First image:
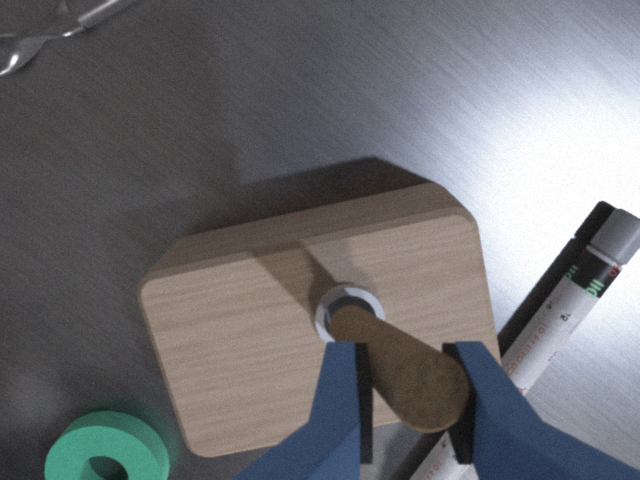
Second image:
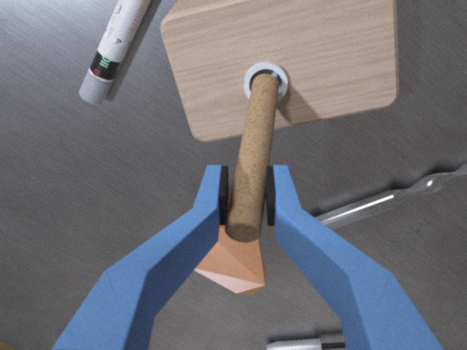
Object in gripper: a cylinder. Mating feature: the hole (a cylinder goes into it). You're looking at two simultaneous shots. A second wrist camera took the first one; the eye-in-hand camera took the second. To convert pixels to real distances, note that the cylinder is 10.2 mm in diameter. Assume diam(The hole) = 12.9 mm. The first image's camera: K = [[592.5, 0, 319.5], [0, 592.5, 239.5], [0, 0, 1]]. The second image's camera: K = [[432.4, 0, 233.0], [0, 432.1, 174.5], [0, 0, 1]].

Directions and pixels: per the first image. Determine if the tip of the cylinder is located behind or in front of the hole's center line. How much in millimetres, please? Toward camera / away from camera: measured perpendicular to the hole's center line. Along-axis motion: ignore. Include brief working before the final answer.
The first image: leading end at (350, 326), hole at (350, 320)
The second image: leading end at (265, 84), hole at (265, 85)
Let g be the gap along the axis, d the offset away from the first image's camera, and s the offset to the right in the first image
s ≈ 0.0 mm
In the first image it looks 1.4 mm out along the axis: 0.39 g + 0.92 d = 1.4
In the second image it looks -0.3 mm out along the axis: 0.34 g - 0.94 d - 0.06 s = -0.3
Solving: g = 1.5 mm, d = 0.9 mm
=> 0.9 mm behind
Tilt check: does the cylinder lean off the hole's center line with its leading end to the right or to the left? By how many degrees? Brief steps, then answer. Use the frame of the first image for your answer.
Leading end at (350, 326)
50 mm back along its center line: (396, 364)
If it were straight, that would be at (358, 453)
The difference has a component of 43.5 px to the right
At about 6.35 px/mm, that's 43.5 / 6.35 = 6.9 mm
Its tail end leans asin(6.9 / 50) = 8° that way, so its leading end points to the left
=> 8° left
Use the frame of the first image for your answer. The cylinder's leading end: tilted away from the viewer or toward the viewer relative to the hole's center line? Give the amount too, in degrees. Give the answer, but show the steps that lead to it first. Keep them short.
Leading end at (350, 326)
50 mm back along its center line: (396, 364)
If it were straight, that would be at (358, 453)
The difference has a component of 78.4 px toward the viewer
At about 5.62 px/mm, that's 78.4 / 5.62 = 14.0 mm
Its tail end leans asin(14.0 / 50) = 16° that way, so its leading end points away from the viewer
=> 16° away
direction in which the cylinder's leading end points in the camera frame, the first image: [-0.09, 0.03, 1.00]
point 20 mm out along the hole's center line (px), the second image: (267, 105)
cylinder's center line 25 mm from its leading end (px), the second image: (258, 128)
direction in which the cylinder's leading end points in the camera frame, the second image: [0.14, -0.74, 0.66]
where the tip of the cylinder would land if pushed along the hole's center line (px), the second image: (265, 83)
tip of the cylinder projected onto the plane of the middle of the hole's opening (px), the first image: (350, 323)
